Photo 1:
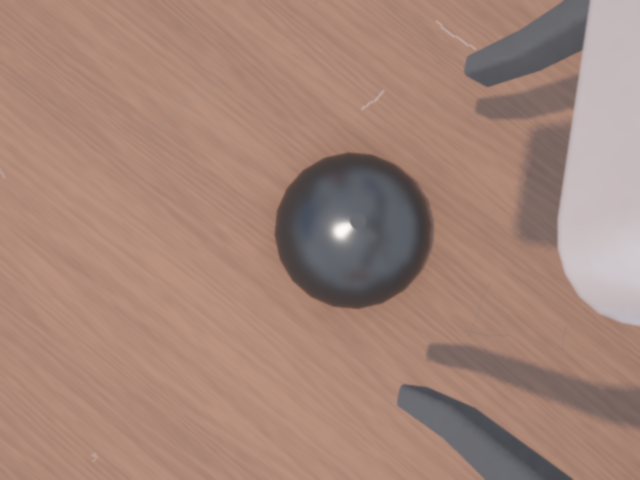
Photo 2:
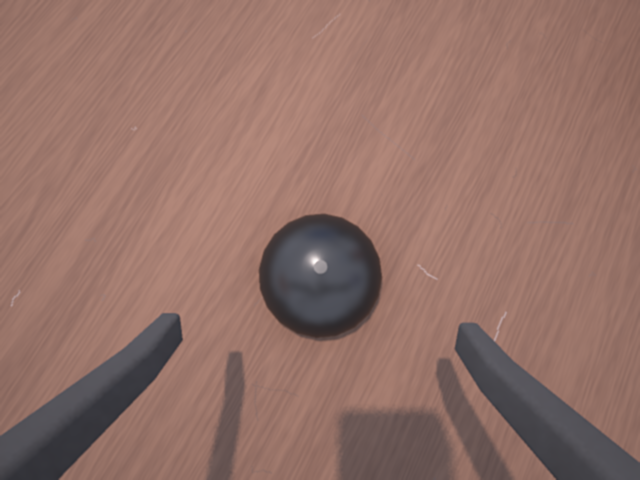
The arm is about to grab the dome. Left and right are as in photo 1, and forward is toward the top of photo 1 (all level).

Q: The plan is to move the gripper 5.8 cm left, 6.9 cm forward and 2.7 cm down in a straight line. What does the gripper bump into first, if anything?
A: Nothing
